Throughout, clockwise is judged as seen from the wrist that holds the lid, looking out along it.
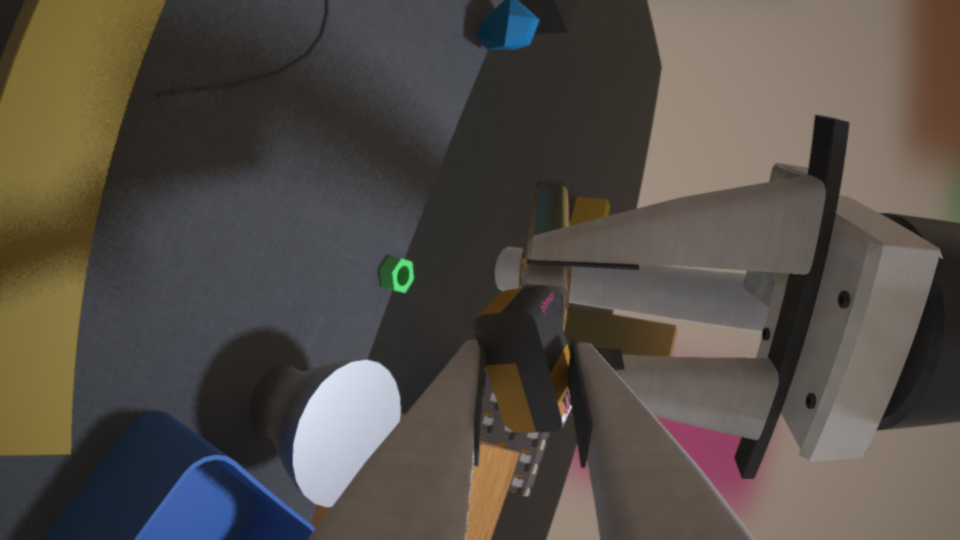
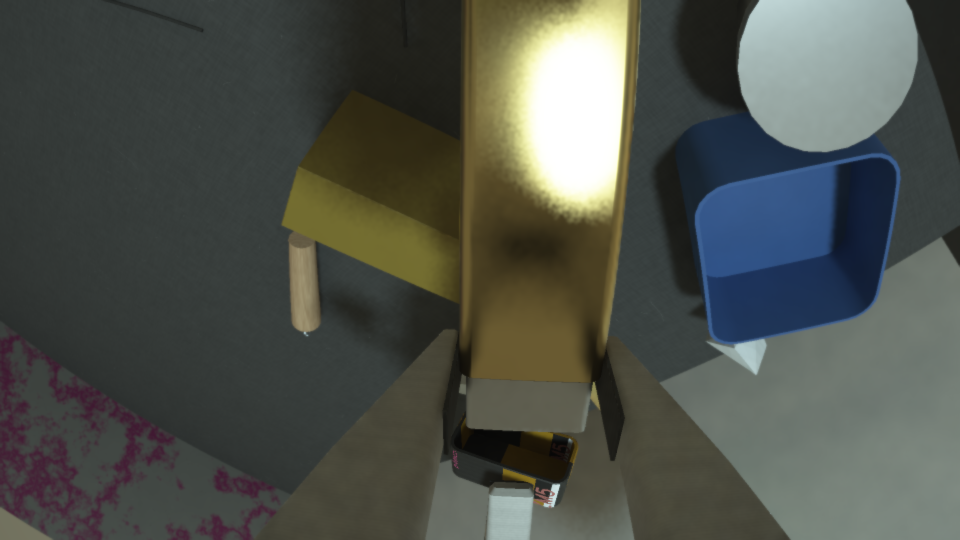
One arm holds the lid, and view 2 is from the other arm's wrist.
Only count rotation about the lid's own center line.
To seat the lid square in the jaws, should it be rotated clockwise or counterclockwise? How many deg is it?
Clockwise, 18°
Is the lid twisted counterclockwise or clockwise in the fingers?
Counterclockwise
